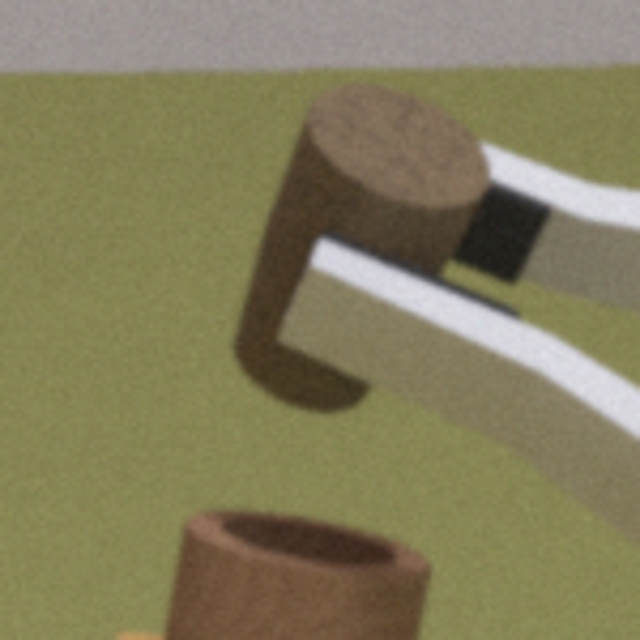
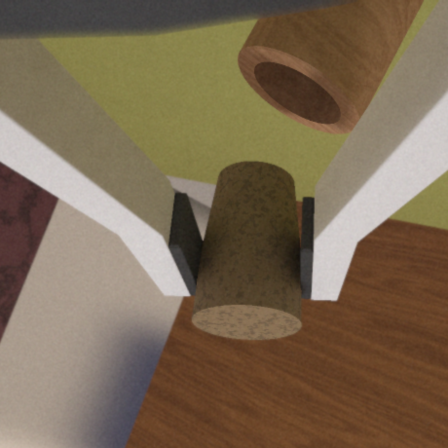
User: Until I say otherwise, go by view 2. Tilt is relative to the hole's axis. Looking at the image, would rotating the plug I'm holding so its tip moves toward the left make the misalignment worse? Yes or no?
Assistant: Yes
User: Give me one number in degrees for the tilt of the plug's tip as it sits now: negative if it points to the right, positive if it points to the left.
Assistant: +21°
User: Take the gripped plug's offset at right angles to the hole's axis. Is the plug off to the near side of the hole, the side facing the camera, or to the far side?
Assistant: far
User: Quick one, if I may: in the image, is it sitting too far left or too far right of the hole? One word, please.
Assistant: right
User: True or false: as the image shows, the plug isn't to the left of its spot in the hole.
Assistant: True
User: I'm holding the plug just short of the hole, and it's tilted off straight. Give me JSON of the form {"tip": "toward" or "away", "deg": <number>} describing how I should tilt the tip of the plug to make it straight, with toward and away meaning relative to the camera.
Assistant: {"tip": "toward", "deg": 20}
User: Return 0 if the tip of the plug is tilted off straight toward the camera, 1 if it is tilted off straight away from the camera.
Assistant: 1
